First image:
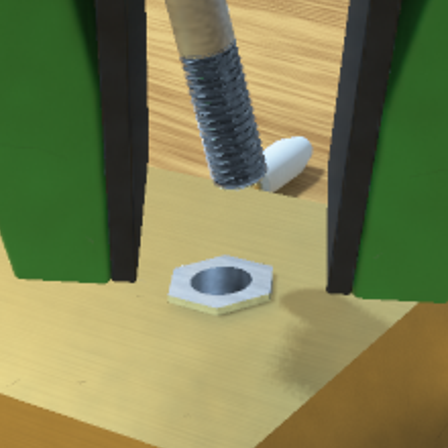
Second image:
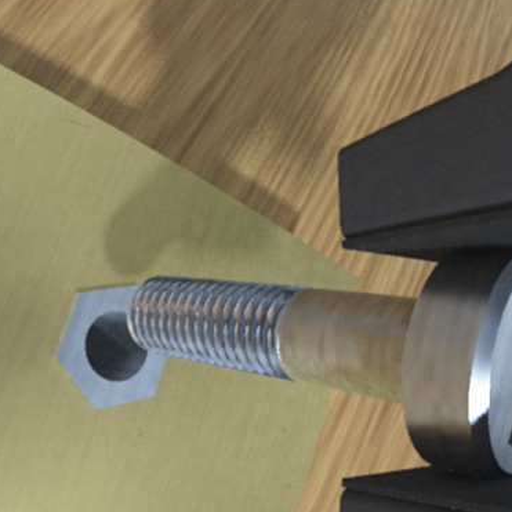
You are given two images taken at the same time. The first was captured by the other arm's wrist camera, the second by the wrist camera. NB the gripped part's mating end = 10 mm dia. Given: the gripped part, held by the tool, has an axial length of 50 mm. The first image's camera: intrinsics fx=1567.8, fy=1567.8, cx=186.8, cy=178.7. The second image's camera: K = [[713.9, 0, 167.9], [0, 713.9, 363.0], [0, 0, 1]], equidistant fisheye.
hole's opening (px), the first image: x=221, y=280
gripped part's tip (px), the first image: x=240, y=176
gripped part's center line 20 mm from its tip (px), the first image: x=214, y=73
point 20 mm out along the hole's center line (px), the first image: x=213, y=175
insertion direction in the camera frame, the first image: [0.07, 0.92, 0.39]
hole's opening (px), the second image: x=117, y=346
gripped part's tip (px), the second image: x=156, y=313
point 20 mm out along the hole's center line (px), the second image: x=188, y=342
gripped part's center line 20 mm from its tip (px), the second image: x=270, y=329
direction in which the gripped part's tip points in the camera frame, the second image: [-0.62, -0.14, 0.77]
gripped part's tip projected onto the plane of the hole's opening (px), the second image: x=94, y=321
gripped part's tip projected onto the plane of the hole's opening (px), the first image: x=246, y=272
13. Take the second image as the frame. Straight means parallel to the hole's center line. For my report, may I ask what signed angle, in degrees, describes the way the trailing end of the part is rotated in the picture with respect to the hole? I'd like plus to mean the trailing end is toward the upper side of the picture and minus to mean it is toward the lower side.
-9°
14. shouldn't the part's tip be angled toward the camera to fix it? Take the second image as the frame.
no
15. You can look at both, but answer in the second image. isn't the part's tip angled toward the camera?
yes
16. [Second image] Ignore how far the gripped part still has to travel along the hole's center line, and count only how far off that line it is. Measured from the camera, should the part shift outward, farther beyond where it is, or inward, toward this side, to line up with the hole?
Outward
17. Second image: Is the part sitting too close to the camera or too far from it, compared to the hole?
Too close
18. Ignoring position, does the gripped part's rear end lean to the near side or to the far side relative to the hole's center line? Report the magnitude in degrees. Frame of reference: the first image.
5 degrees to the near side
